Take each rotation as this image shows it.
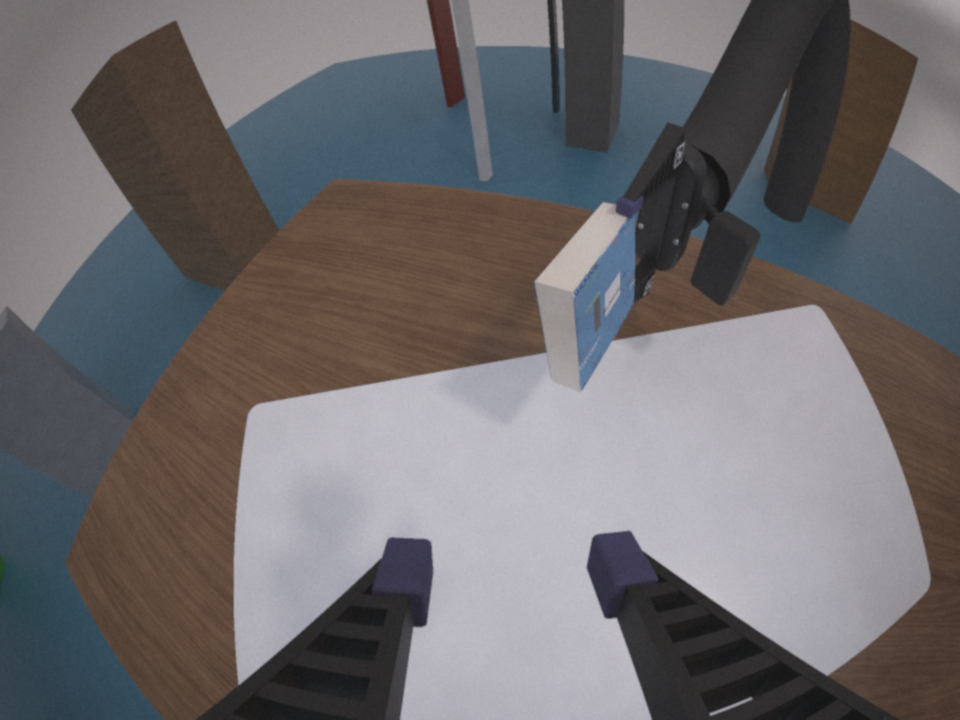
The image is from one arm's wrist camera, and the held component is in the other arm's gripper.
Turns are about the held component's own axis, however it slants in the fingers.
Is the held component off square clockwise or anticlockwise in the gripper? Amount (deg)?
Anticlockwise, 9.3°
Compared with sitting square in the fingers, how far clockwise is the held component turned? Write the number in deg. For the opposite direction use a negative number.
-9.3
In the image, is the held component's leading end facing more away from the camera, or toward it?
Toward
